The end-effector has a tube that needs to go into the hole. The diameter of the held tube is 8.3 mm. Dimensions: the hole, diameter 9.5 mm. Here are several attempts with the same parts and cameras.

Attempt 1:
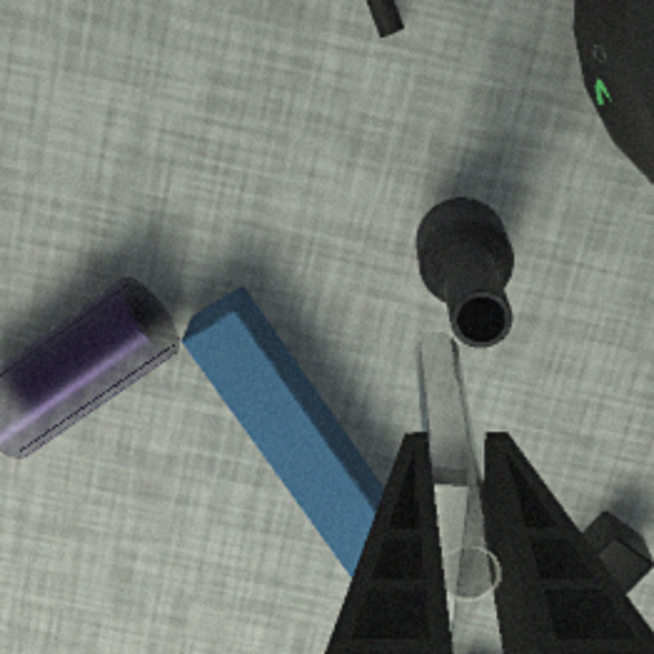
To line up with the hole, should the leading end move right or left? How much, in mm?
Right, 9.6 mm
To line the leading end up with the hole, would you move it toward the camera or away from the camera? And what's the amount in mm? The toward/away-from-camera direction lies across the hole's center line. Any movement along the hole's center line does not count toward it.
Toward, 1.1 mm
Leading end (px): (436, 352)
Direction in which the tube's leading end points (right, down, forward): [0.03, -0.31, 0.95]
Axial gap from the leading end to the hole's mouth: 9.5 mm

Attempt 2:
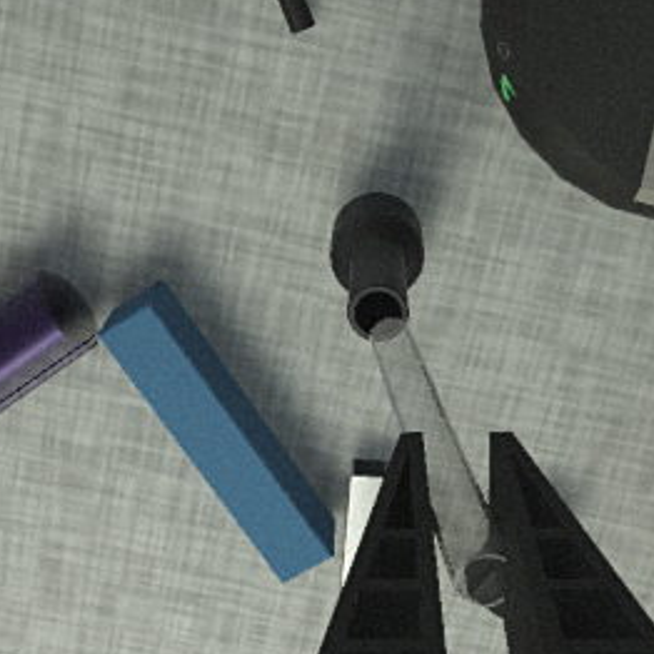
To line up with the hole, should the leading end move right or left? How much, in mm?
Left, 2.3 mm
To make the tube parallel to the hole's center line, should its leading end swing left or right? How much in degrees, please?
Right, 8°
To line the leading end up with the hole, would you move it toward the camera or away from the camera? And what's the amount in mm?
Toward, 0.2 mm
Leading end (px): (390, 338)
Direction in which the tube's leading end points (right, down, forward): [-0.12, -0.37, 0.92]
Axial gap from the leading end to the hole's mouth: 12.7 mm

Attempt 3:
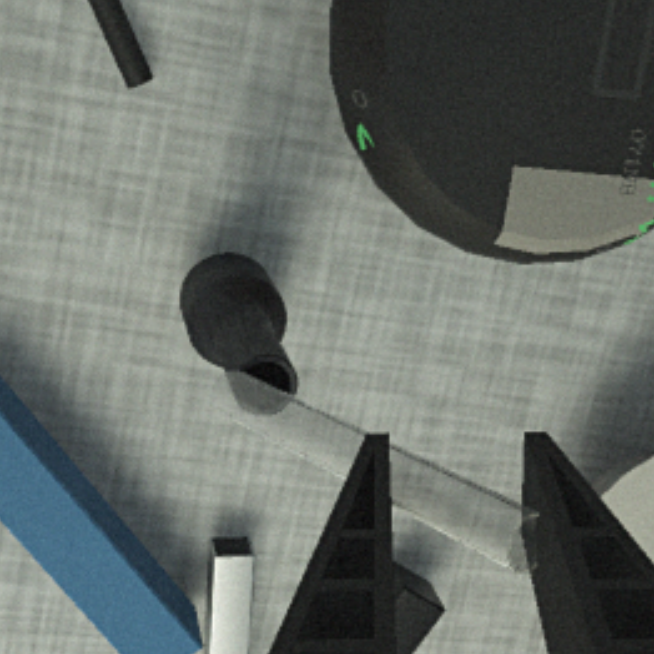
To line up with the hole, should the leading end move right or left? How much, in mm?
Right, 6.3 mm
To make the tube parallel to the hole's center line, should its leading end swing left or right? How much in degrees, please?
Right, 24°
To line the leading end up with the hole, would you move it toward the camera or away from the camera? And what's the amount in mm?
Away, 2.2 mm
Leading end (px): (231, 392)
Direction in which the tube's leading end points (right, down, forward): [-0.60, -0.18, 0.77]
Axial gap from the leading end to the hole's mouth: 1.9 mm

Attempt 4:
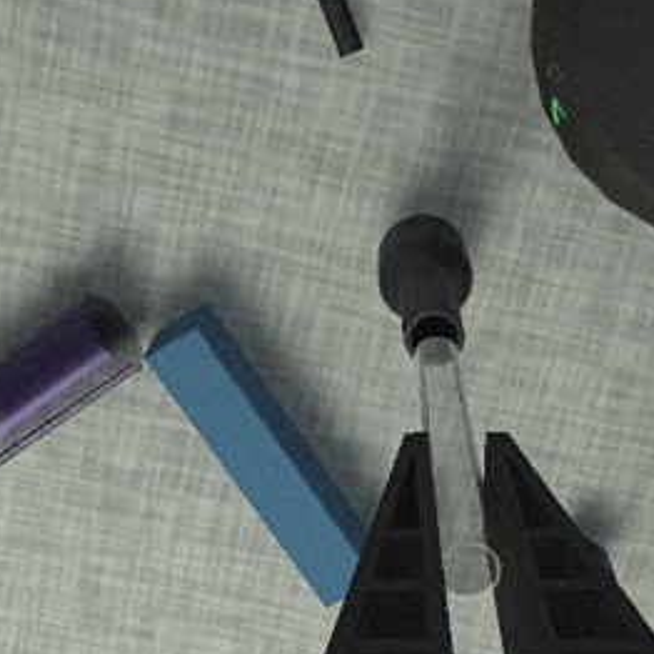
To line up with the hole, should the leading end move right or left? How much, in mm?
0.0 mm
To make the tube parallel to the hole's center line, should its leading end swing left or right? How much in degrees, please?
0°
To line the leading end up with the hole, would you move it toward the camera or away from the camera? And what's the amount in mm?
0.0 mm
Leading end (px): (436, 357)
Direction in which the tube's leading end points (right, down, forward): [0.03, -0.30, 0.96]
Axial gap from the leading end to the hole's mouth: 10.2 mm

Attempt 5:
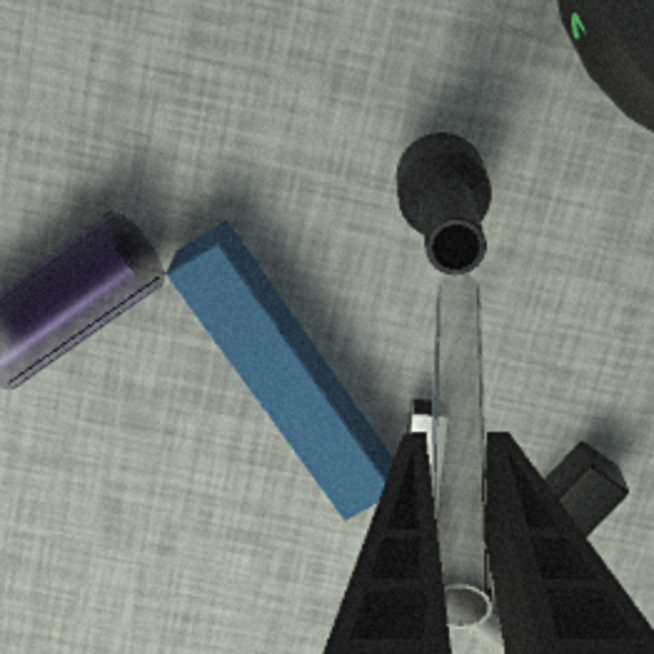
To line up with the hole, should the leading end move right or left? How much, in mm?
Right, 1.3 mm
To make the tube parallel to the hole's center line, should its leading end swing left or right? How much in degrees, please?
Left, 6°
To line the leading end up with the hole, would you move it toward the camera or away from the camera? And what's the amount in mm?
Toward, 1.6 mm
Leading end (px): (458, 292)
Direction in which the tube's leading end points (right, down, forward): [0.09, -0.54, 0.84]
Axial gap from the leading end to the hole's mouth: 20.5 mm

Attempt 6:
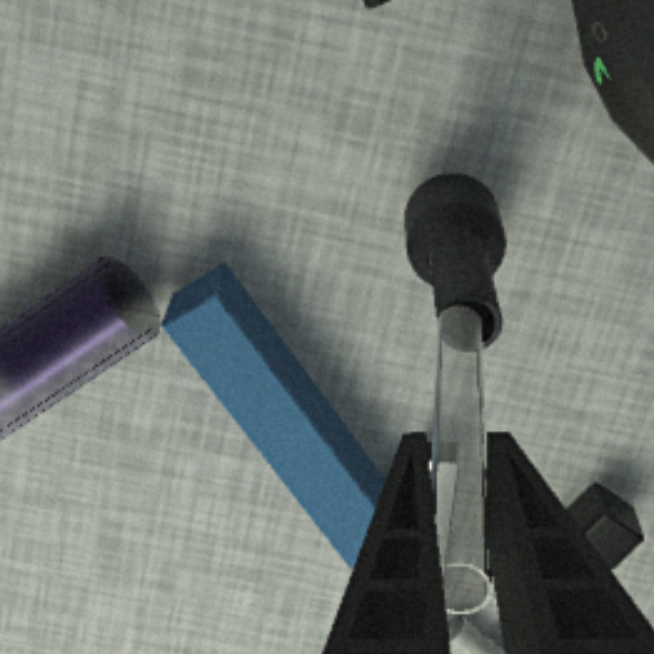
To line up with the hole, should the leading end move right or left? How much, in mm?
Right, 2.0 mm
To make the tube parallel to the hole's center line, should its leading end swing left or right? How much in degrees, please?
Left, 4°
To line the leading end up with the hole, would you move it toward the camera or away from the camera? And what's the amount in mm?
Away, 0.6 mm
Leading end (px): (459, 325)
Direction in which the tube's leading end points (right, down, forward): [0.09, -0.41, 0.91]
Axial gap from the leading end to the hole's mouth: 1.0 mm

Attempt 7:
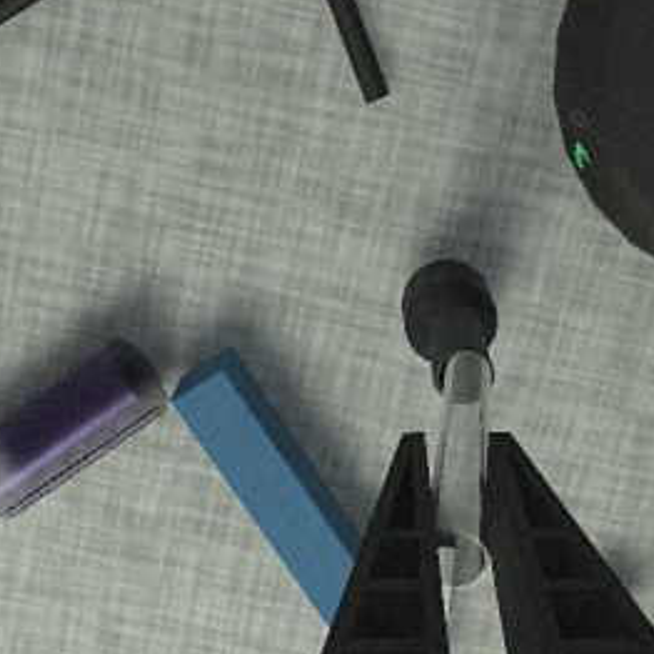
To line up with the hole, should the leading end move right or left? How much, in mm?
Left, 1.0 mm
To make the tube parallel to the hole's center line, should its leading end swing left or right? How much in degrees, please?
Left, 6°
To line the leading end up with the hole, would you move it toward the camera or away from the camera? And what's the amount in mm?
Away, 4.1 mm
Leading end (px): (467, 372)
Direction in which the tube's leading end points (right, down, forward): [0.13, -0.24, 0.96]
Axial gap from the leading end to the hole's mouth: 9.9 mm

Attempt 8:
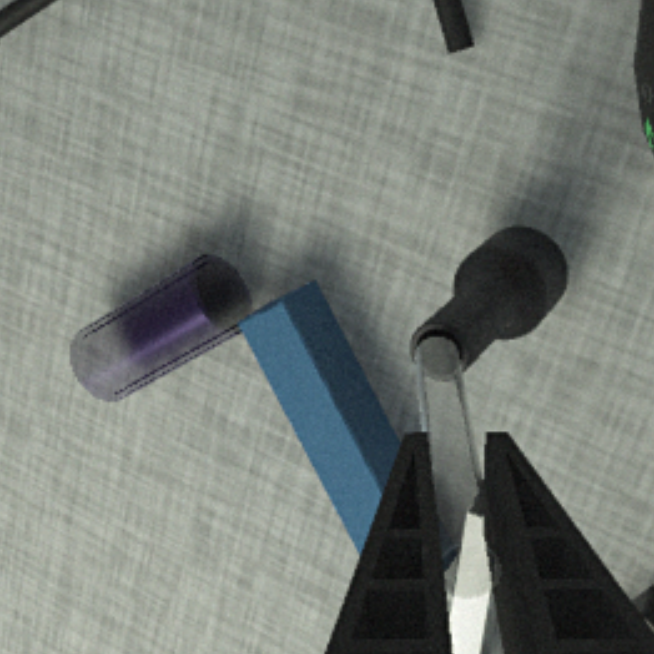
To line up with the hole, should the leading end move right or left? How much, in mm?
Left, 0.4 mm
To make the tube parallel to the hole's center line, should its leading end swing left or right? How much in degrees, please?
Right, 24°
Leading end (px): (436, 357)
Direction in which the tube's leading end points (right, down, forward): [0.03, -0.30, 0.96]
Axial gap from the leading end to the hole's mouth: 2.4 mm
